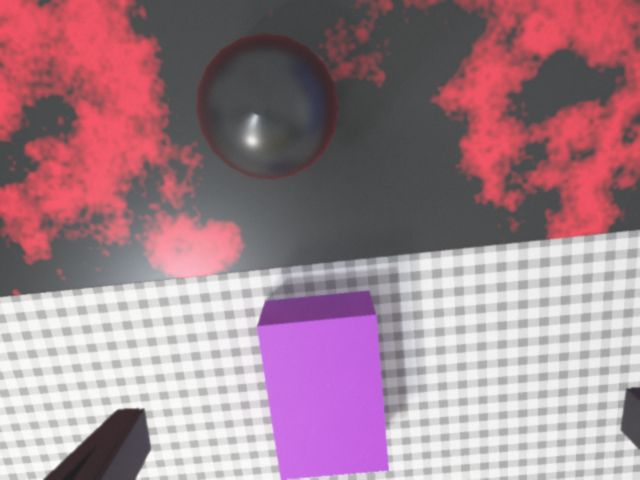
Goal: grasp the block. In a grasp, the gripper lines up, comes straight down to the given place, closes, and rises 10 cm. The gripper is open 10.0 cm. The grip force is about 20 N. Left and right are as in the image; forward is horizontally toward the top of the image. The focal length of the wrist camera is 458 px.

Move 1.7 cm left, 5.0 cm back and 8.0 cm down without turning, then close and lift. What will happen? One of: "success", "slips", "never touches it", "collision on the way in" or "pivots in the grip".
never touches it

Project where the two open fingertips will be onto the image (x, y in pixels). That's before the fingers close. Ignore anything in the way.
[190, 404] and [434, 394]

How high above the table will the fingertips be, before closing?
4.0 cm
